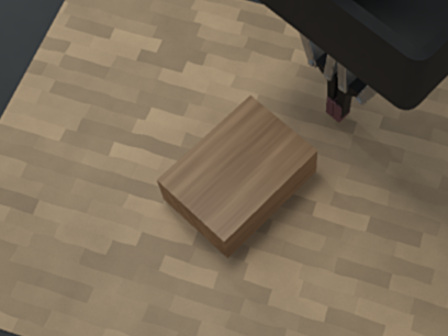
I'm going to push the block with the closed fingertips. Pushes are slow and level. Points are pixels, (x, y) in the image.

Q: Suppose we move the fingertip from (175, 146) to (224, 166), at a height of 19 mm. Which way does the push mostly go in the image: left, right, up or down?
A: right

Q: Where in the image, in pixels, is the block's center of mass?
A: (239, 175)

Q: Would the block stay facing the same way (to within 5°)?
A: Yes.
